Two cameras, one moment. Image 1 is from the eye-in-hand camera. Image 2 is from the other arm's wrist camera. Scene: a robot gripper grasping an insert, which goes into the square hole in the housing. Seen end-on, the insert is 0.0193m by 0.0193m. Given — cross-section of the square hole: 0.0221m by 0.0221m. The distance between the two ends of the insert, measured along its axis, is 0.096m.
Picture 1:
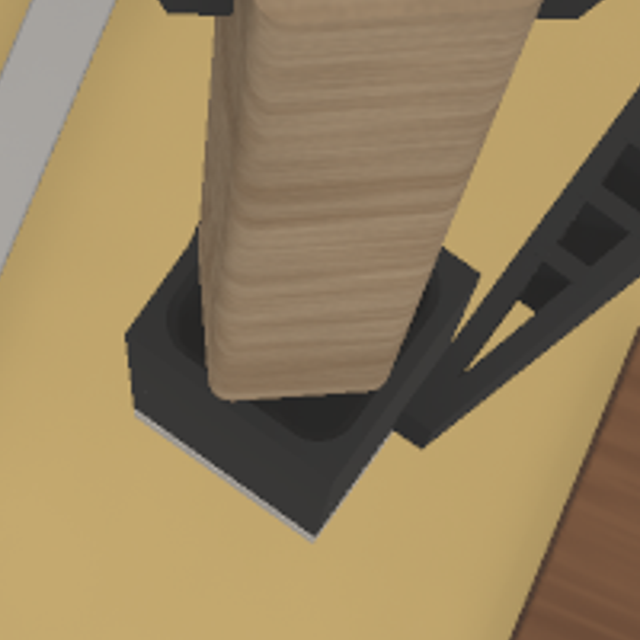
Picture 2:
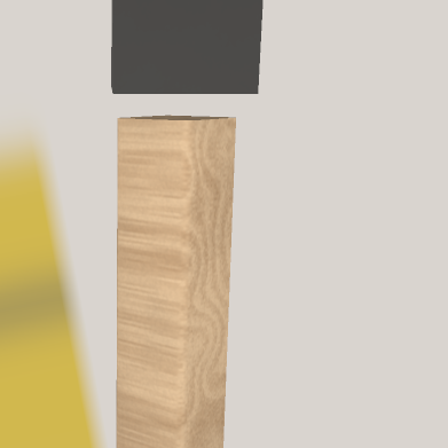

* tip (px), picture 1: [293, 305]
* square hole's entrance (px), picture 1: [303, 304]
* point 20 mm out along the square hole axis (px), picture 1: [312, 251]
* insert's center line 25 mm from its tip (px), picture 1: [311, 228]
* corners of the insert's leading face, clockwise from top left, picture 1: [195, 221], [377, 209], [391, 389], [210, 402]
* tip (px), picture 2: [177, 117]
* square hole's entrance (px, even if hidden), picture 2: [179, 90]
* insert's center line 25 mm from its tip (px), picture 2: [174, 233]
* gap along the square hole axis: 0.6 cm
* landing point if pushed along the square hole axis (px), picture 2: [177, 89]
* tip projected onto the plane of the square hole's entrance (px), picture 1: [291, 319]
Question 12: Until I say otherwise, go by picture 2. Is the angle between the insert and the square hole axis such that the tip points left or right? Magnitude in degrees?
0°
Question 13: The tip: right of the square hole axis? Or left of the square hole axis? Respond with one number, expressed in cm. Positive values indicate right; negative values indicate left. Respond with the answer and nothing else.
0.0
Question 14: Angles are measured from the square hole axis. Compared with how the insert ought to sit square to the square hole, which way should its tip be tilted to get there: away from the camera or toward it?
Toward it
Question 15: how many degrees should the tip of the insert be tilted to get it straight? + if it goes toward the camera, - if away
+2°
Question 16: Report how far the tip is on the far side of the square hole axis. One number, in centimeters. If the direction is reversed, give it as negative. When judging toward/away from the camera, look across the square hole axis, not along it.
0.2
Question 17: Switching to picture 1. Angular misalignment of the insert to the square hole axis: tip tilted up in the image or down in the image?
down
